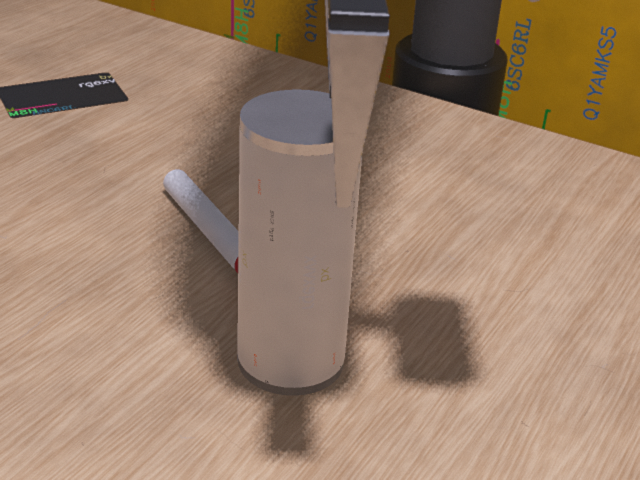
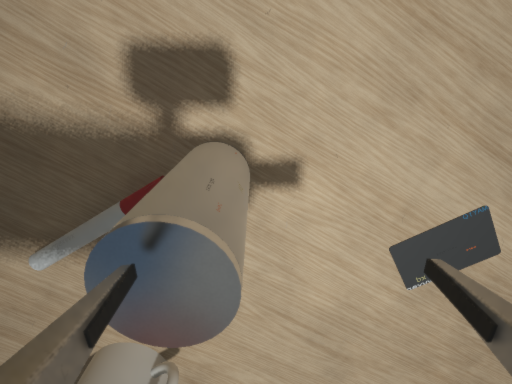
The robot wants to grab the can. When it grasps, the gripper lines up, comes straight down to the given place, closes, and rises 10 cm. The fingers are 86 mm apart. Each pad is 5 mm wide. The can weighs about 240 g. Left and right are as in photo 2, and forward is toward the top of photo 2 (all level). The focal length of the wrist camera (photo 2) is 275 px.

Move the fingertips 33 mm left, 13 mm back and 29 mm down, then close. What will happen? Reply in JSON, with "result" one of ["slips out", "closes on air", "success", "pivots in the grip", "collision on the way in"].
{"result": "success"}

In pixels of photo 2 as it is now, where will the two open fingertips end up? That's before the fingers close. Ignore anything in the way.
(89, 252) and (296, 248)

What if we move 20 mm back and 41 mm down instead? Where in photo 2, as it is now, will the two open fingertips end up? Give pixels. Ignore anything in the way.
(178, 250) and (364, 247)

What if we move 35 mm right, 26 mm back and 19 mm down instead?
(254, 294) and (472, 290)

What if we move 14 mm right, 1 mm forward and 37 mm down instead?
(205, 212) and (409, 208)

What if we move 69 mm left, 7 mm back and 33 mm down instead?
(8, 235) and (212, 231)

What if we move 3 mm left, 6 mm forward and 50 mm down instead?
(173, 192) and (359, 188)

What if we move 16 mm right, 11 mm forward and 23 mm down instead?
(202, 205) and (440, 200)
